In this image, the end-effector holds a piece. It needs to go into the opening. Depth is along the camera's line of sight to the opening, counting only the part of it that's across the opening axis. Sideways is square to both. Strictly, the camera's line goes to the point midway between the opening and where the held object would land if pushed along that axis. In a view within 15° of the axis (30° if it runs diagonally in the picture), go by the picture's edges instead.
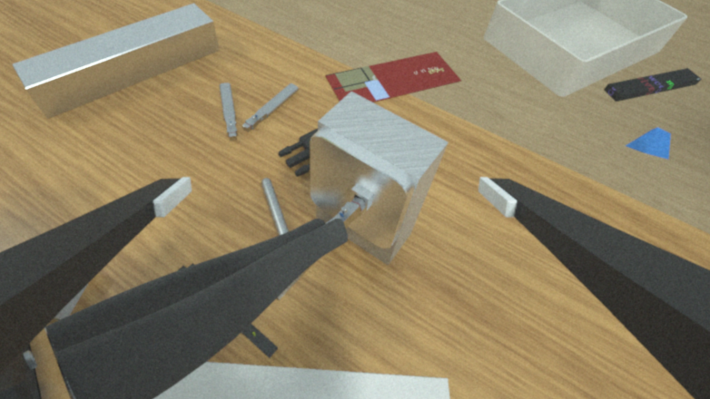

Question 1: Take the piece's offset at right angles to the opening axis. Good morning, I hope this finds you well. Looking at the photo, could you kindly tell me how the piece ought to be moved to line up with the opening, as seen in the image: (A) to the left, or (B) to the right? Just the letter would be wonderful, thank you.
A
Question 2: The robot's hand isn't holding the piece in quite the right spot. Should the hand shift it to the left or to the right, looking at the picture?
It should shift it to the left.
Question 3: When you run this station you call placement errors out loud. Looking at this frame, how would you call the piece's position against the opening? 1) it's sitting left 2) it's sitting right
2
